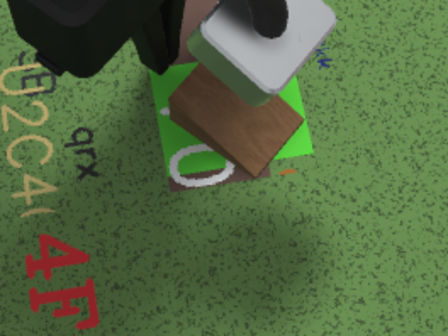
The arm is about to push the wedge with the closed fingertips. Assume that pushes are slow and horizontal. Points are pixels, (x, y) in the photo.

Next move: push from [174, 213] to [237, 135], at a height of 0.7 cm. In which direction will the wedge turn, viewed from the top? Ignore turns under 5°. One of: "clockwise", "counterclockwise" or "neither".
counterclockwise

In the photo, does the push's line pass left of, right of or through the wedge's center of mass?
Right of it

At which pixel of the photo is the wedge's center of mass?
[226, 105]
